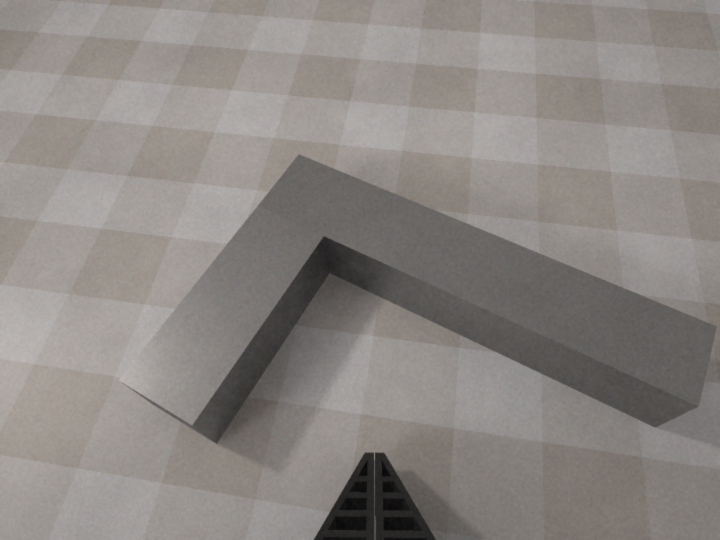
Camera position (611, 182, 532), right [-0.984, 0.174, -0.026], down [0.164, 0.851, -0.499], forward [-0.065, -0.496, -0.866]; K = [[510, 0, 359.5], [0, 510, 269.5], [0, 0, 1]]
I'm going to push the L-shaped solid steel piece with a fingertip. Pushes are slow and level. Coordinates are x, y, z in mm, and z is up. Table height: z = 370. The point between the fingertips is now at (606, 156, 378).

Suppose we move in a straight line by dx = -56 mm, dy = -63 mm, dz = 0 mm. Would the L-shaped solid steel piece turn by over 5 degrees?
Yes
